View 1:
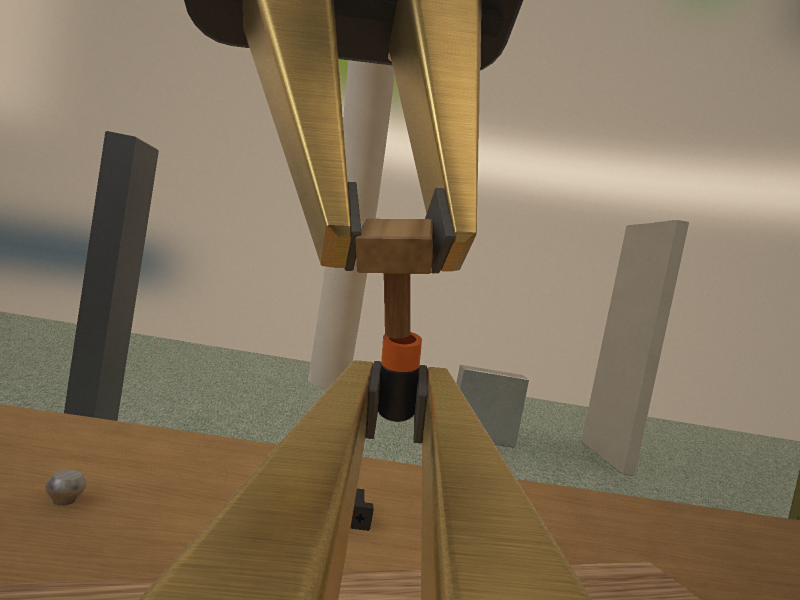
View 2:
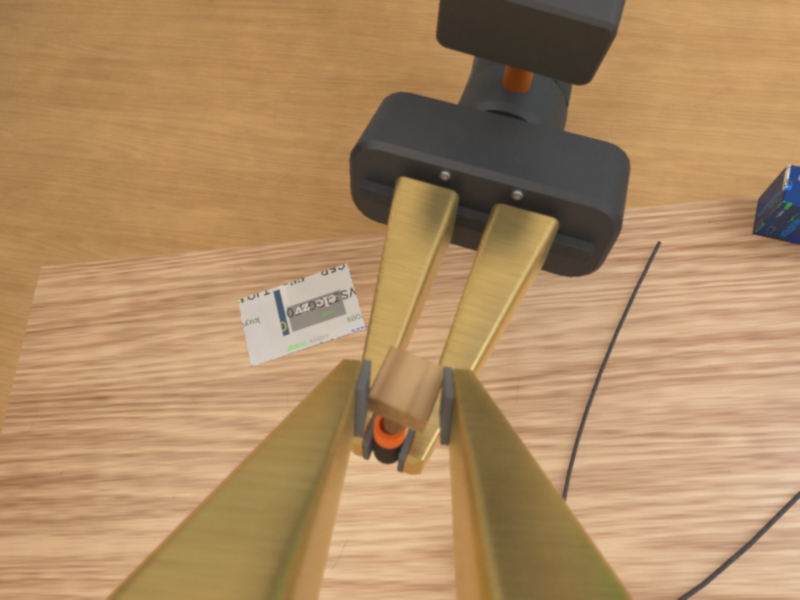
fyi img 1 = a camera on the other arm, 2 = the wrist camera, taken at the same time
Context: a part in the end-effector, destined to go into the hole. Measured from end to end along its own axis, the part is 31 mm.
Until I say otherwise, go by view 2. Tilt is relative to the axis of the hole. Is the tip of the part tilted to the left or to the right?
The tip is tilted to the left.
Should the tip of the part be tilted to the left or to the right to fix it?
The tip should be tilted to the right.
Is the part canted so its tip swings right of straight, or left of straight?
Left
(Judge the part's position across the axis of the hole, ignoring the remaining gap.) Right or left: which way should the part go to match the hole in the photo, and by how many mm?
Left, 1.3 mm
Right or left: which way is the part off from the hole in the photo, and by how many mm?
Right, 1.3 mm
